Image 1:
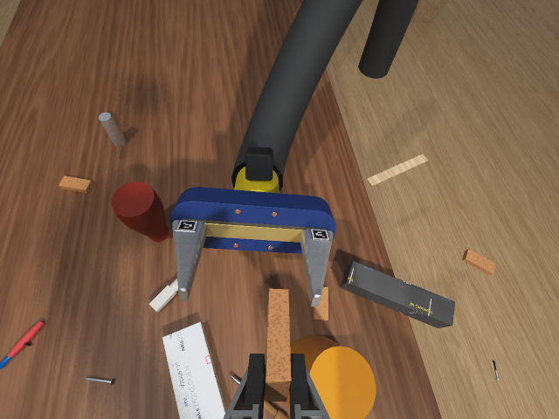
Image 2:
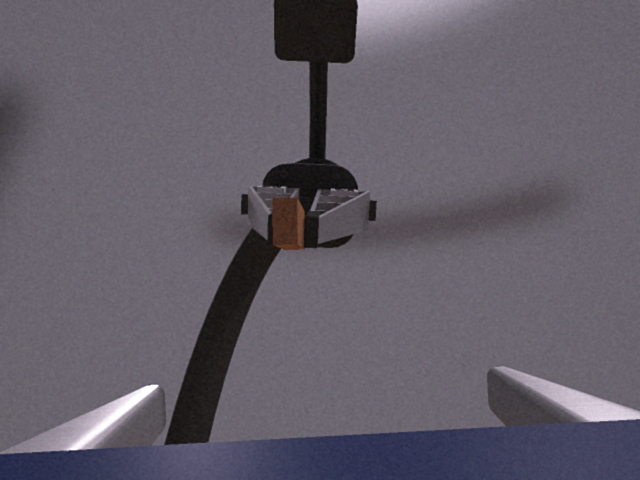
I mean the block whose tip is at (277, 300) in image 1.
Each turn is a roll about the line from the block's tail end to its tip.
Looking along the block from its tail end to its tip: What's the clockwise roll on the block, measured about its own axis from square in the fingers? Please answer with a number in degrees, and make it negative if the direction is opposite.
+4
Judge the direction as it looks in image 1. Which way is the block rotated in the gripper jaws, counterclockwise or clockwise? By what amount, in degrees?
Clockwise, 4°
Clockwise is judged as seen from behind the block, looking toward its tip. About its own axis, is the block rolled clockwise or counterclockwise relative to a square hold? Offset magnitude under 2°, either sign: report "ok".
Clockwise
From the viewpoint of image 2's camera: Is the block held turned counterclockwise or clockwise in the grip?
Counterclockwise
